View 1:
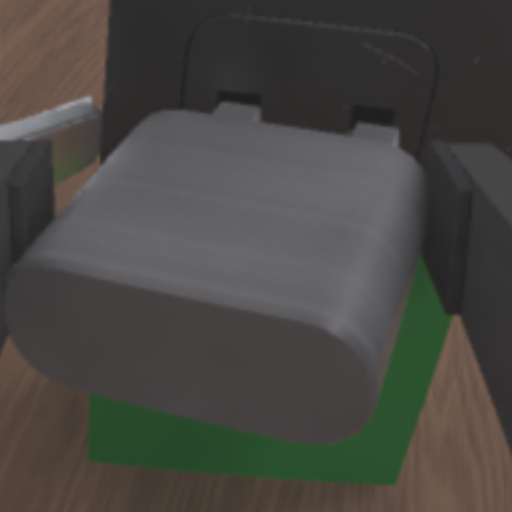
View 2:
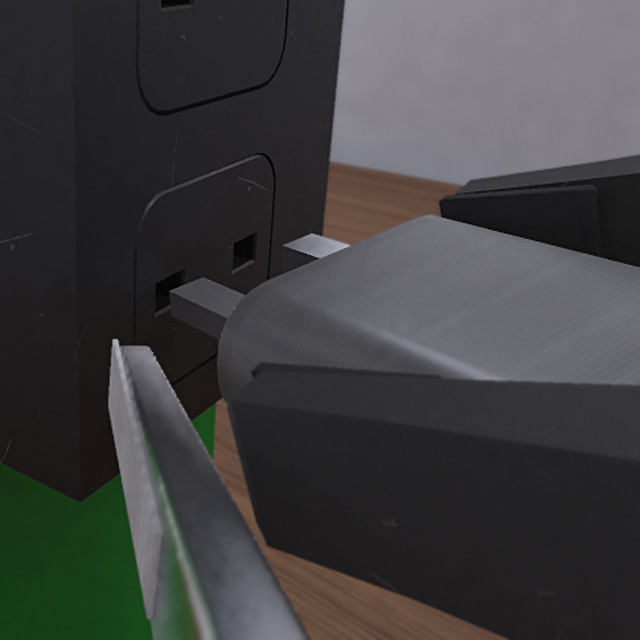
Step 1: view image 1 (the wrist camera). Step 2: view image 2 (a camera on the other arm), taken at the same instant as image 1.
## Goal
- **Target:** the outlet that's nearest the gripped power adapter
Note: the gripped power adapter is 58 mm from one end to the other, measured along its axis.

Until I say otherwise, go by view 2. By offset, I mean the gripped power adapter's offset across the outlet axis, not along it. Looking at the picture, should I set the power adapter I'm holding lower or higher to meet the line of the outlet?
lower

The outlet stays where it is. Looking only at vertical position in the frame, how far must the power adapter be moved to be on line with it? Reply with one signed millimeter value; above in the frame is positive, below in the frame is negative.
-1 mm

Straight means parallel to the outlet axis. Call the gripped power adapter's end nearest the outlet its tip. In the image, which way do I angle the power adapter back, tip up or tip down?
Tip down

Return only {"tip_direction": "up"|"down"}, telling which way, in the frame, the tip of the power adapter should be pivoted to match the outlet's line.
{"tip_direction": "down"}

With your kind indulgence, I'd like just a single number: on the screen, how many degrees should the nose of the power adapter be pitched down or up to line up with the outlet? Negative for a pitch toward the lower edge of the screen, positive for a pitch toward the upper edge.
-7°

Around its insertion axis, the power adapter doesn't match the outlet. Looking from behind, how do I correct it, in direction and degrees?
Clockwise by 6°

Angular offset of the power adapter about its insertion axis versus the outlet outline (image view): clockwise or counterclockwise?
counterclockwise

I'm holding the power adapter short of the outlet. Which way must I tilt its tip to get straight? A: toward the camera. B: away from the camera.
A

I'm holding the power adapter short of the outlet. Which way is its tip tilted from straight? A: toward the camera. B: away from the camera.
B

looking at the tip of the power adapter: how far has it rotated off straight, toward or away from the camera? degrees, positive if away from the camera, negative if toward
+17°
